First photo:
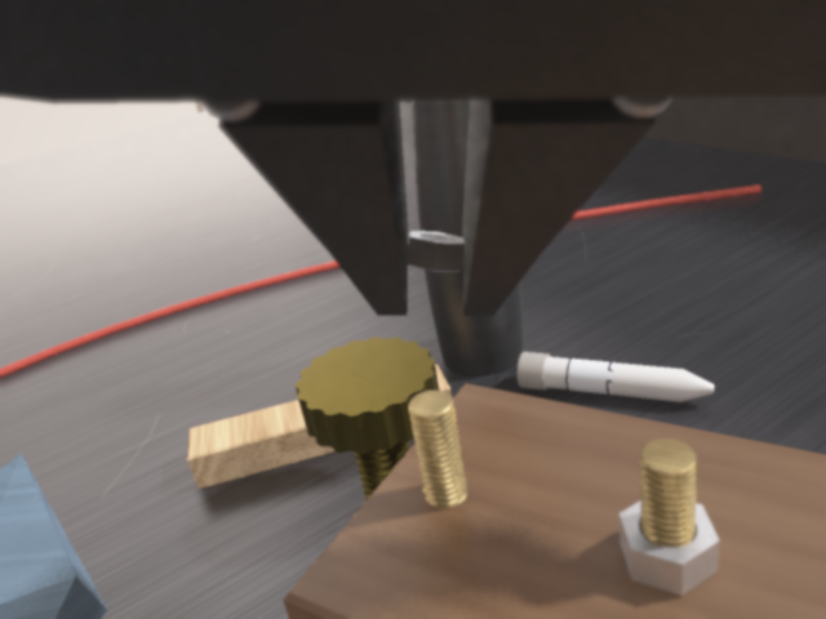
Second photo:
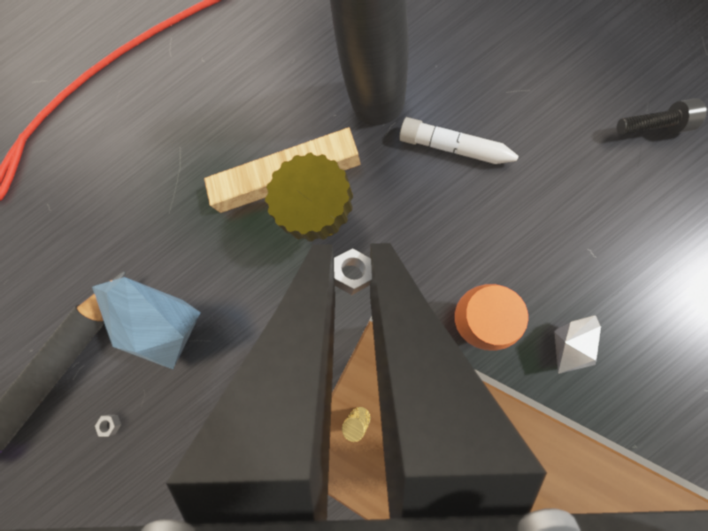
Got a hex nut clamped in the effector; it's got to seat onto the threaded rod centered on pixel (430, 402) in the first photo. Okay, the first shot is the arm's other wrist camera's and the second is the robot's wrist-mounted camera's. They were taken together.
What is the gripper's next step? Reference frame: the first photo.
Swing the hex nut's back end 16° left and 12° to the near side, pivoting on its leading end. Shift the hex nut 0.4 cm left and 3.9 cm to the near side. Then slide it straight on.
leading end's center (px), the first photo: (433, 265)
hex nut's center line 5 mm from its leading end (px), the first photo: (437, 237)
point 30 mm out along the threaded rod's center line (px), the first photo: (392, 180)
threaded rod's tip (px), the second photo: (353, 429)
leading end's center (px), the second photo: (350, 276)
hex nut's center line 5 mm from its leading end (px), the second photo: (353, 268)
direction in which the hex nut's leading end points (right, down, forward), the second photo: [-0.13, 0.42, 0.90]
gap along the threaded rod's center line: 0.2 cm
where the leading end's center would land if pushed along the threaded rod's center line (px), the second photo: (351, 277)
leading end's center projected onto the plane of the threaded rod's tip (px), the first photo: (435, 275)
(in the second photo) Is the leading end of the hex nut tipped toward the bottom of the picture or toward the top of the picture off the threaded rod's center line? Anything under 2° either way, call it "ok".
down
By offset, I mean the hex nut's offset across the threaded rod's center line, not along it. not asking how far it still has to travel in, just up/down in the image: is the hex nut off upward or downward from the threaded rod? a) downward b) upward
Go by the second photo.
b
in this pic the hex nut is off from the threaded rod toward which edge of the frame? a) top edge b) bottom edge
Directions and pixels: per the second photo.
a
